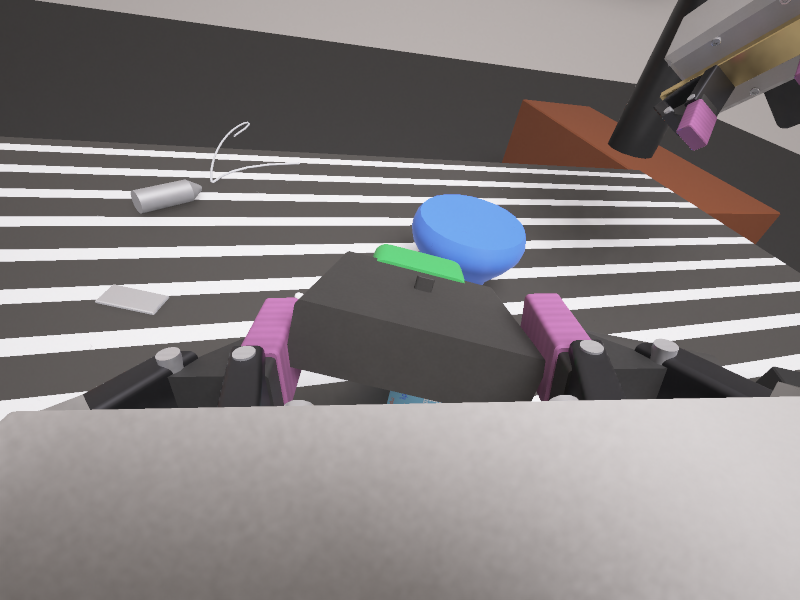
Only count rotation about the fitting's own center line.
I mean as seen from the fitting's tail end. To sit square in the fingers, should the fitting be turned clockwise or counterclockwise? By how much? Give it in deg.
counterclockwise, 15.2 degrees
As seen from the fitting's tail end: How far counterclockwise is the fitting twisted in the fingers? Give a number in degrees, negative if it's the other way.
-15.2
